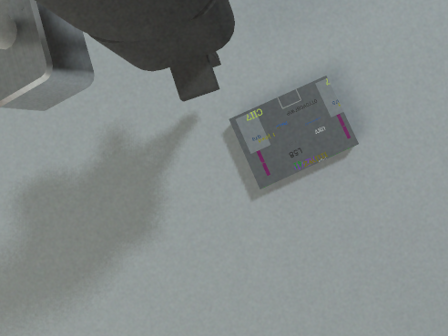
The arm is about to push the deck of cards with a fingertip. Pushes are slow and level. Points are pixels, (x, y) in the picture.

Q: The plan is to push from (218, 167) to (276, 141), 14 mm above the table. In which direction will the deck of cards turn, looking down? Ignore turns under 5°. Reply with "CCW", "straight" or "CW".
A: straight
